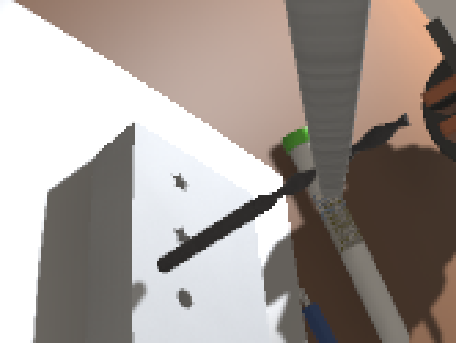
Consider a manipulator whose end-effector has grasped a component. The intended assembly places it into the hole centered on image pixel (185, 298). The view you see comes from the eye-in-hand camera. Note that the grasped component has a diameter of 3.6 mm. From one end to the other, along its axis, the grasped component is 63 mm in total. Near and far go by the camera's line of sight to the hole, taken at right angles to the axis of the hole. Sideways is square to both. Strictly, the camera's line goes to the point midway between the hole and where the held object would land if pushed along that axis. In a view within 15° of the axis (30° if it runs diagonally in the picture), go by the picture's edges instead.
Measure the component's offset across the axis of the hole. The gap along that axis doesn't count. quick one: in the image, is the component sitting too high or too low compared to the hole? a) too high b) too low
a
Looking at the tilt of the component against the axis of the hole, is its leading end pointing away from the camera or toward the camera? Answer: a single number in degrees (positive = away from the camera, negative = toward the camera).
0
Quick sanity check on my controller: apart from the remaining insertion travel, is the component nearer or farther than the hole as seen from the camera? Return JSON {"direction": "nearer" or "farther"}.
{"direction": "nearer"}
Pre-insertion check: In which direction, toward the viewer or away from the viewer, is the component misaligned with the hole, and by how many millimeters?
Toward the viewer, 5.9 mm
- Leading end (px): (161, 266)
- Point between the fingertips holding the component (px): (331, 178)
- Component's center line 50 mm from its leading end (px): (346, 153)
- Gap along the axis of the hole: 3.6 mm
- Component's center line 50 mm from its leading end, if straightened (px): (346, 152)
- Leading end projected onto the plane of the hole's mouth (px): (150, 273)
